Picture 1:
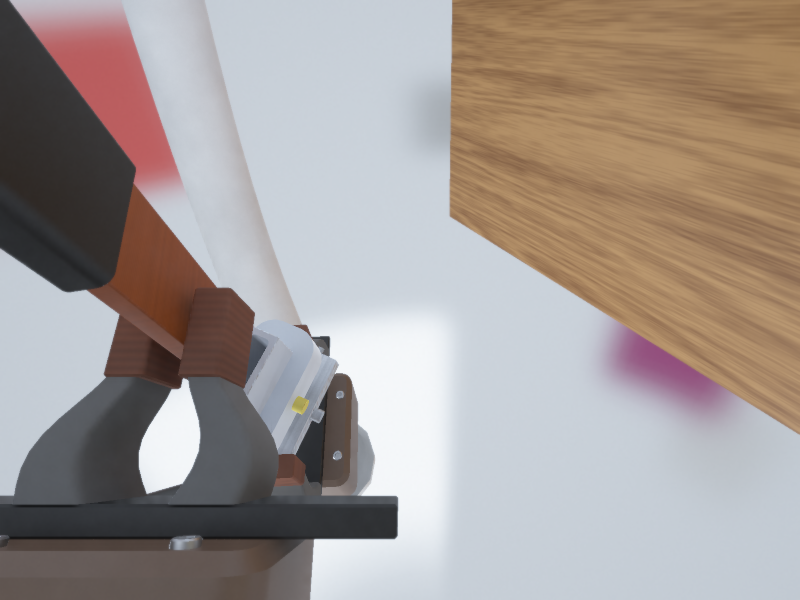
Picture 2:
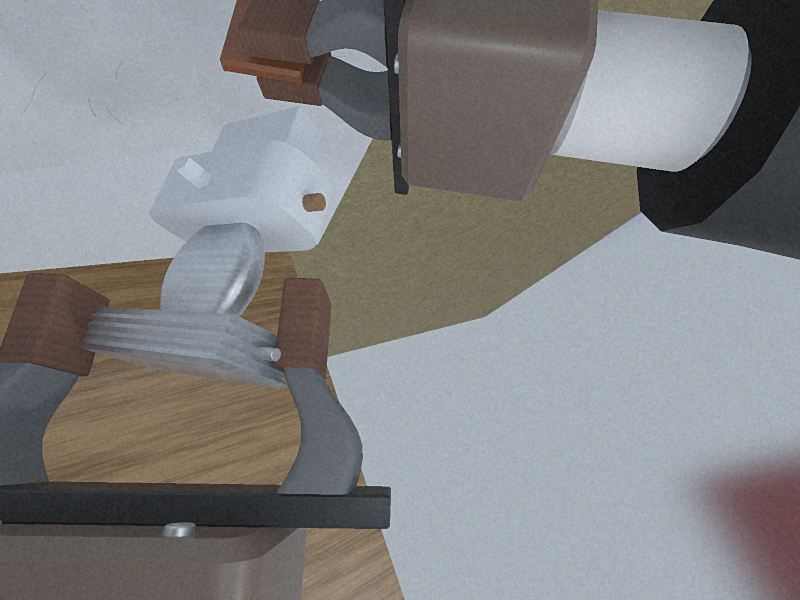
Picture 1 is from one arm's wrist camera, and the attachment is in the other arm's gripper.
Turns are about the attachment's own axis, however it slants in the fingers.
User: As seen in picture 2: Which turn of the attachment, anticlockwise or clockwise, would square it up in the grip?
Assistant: Clockwise

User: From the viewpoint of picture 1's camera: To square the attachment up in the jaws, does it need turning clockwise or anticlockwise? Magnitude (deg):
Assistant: Anticlockwise, 25 degrees
